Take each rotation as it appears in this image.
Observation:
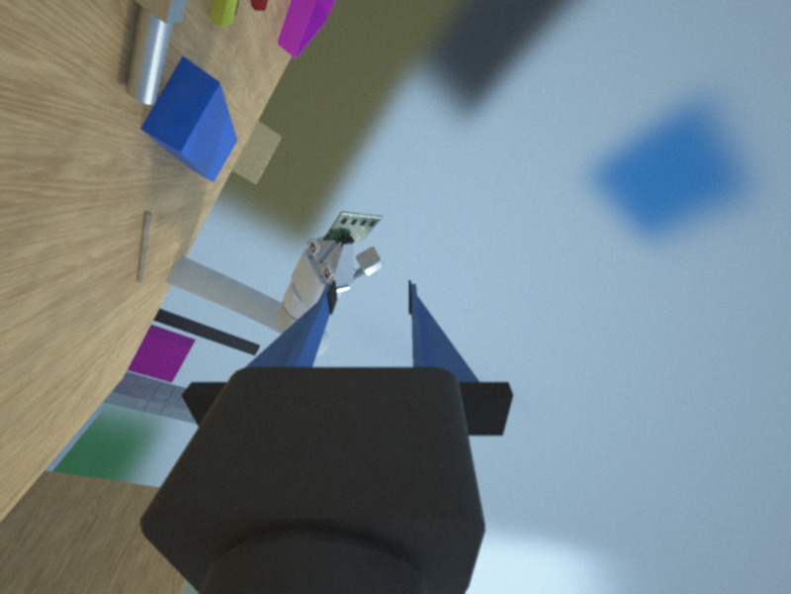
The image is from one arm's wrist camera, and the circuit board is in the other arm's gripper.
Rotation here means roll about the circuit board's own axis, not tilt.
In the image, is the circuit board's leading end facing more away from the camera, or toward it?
Toward

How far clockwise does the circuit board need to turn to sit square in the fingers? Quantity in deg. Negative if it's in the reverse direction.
-7
